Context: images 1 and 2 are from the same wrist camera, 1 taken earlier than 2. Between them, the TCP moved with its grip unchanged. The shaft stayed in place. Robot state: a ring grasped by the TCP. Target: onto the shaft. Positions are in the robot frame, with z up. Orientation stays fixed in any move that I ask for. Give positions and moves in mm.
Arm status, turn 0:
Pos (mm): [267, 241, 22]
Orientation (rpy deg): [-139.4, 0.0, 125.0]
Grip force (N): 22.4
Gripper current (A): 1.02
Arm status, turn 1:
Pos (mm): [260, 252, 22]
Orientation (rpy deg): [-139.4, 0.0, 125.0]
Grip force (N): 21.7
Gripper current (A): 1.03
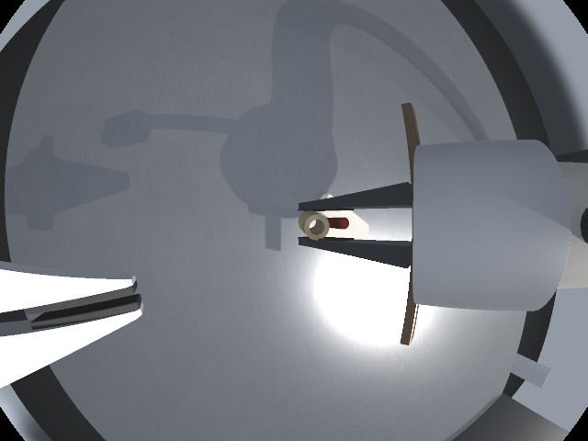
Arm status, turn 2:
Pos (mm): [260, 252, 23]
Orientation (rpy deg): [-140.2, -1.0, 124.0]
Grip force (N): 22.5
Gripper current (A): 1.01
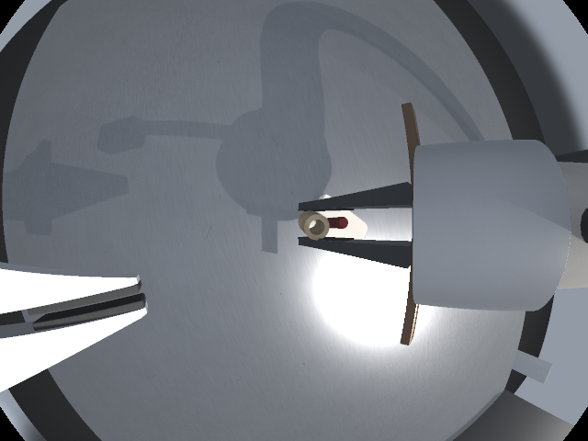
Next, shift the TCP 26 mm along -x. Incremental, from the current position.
[-26, 0, 0]

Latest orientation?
[-140.2, -1.0, 124.0]

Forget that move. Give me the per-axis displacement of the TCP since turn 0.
[-7, 11, 1]

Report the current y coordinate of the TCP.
252
